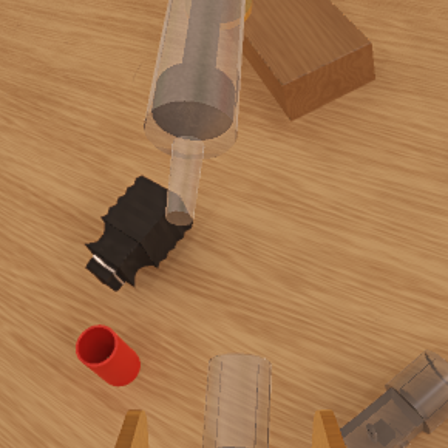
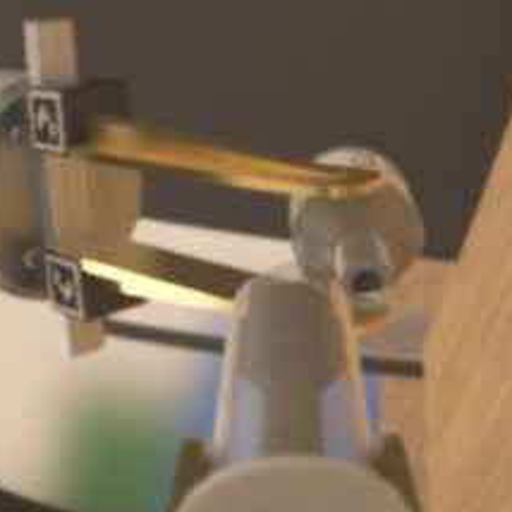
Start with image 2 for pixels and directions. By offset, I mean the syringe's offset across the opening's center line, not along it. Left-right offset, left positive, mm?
12.4 mm
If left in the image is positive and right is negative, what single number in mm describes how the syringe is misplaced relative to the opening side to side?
+12.4 mm
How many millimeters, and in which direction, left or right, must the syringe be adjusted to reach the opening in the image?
12.4 mm, right
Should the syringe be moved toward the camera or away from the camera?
away from the camera
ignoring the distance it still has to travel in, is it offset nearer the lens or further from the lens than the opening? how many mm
nearer the lens, 11.4 mm
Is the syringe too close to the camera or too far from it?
Too close
